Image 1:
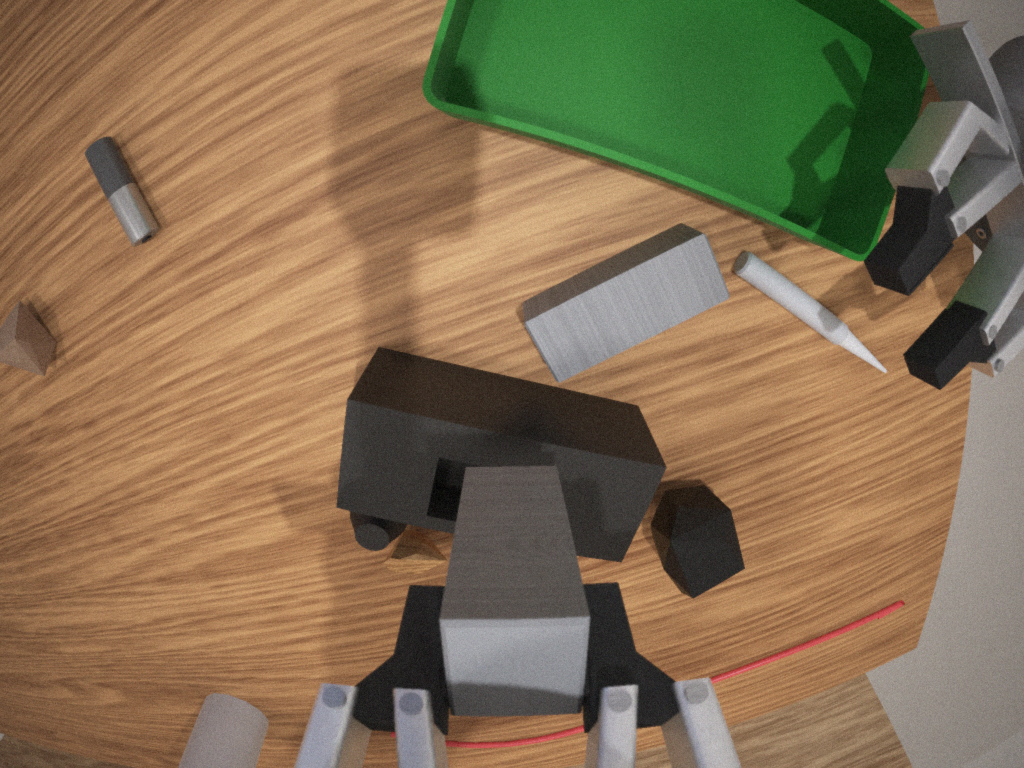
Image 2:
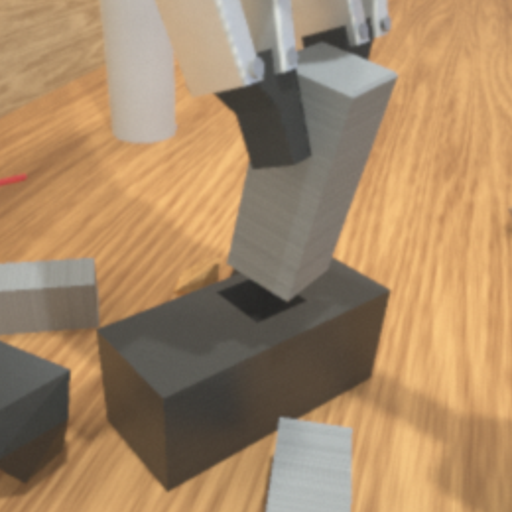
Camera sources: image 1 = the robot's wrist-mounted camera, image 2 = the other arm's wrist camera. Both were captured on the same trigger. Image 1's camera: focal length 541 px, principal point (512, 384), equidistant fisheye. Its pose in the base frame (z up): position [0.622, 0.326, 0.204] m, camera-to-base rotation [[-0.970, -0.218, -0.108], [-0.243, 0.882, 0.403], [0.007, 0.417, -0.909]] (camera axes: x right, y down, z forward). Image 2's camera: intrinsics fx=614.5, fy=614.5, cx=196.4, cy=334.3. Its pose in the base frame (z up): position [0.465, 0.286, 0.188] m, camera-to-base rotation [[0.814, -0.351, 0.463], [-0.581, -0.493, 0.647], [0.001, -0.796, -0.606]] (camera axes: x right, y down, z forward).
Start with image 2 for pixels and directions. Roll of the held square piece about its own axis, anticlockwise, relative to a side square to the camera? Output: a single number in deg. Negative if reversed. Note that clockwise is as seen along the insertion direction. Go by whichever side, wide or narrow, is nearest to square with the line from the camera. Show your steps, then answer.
Across its tip, its midline runs from (250, 252) to (305, 285)
Square to the camera, that would run from (244, 259) to (310, 277)
So it's rolled about 25° clockwise
Answer: -25

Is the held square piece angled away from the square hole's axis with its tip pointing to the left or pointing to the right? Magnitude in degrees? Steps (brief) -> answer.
Tip at (277, 268)
50 mm back along its center line: (315, 137)
If it were straight, that would be at (290, 127)
The difference has a component of 25.6 px to the right
At about 3.35 px/mm, that's 25.6 / 3.35 = 7.6 mm
Its back end leans asin(7.6 / 50) = 9° that way, so its tip points to the left
Answer: Left, 9 degrees

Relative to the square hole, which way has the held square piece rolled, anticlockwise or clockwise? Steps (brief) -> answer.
Across its tip, its midline runs from (250, 252) to (305, 285)
Matched to the square hole, that would run from (256, 249) to (299, 288)
So it's rolled about 15° anticlockwise
Answer: Anticlockwise

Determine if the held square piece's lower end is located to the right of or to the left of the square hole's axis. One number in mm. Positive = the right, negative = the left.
5.1

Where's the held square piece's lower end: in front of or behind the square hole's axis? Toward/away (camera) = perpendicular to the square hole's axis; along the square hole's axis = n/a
In front

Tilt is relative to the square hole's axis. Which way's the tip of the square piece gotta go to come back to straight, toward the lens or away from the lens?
Toward

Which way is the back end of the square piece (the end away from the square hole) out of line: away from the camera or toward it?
Toward it
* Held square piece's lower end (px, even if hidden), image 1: (511, 505)
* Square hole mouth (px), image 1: (468, 495)
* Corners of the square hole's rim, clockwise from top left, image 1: (438, 457), (513, 473), (496, 529), (426, 515)
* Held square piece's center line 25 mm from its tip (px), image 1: (512, 548)
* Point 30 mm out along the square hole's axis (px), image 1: (462, 551)
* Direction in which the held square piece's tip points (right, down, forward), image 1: [-0.01, -0.24, 0.97]
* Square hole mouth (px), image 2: (261, 296)
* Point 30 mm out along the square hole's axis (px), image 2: (266, 230)
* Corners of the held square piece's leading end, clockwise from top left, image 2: (229, 265), (269, 240), (323, 271), (286, 300)
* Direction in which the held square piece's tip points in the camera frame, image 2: [-0.14, 0.71, 0.69]
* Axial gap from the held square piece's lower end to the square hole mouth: 26.3 mm
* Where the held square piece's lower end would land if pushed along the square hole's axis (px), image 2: (271, 328)
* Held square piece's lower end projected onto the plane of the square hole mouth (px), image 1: (511, 458)
